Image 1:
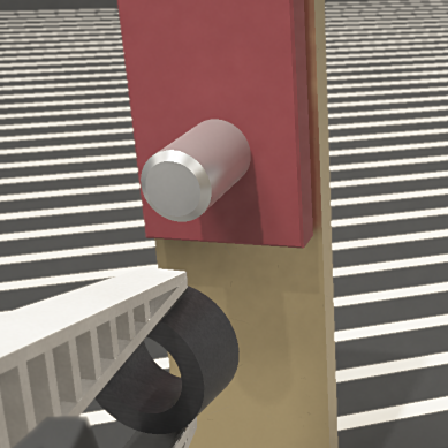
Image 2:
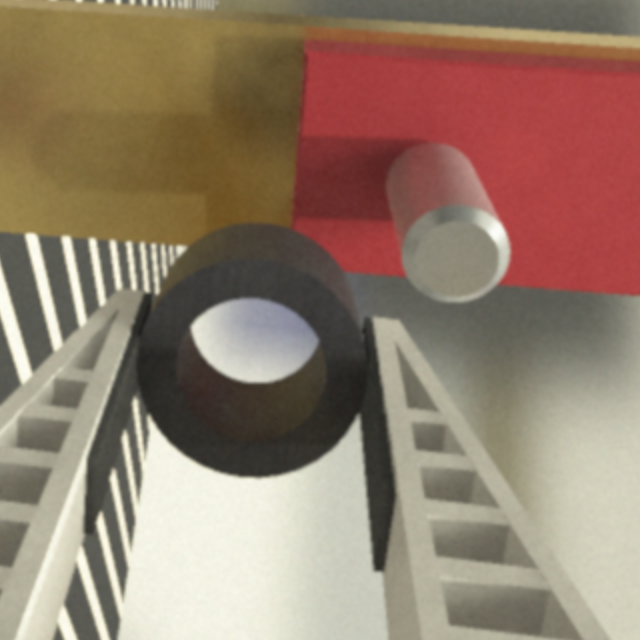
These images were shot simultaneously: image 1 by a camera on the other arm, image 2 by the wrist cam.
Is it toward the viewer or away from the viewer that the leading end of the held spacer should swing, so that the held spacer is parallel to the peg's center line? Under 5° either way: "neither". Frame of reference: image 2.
Toward

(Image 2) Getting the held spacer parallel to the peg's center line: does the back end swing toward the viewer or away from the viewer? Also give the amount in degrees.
7° away

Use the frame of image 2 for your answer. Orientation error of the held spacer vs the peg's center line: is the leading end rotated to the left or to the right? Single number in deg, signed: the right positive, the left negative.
-2

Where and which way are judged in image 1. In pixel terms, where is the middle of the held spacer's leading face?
(180, 341)

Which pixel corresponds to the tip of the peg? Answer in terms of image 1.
(173, 189)

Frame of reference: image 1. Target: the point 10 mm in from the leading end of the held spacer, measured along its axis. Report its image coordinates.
(160, 358)

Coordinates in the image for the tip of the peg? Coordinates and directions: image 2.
(457, 259)

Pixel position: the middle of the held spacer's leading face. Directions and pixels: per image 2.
(256, 320)

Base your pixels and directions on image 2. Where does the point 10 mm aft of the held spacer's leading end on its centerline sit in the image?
(253, 345)

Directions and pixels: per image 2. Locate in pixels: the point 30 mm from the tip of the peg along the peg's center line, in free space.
(490, 353)

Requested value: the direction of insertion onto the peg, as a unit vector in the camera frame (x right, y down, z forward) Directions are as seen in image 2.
[0.08, -0.28, 0.96]

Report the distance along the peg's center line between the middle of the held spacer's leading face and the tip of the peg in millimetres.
17.4 mm

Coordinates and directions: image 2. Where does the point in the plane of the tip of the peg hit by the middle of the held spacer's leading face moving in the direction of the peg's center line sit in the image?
(261, 270)

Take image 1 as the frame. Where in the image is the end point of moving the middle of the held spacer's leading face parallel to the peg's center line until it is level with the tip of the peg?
(204, 312)
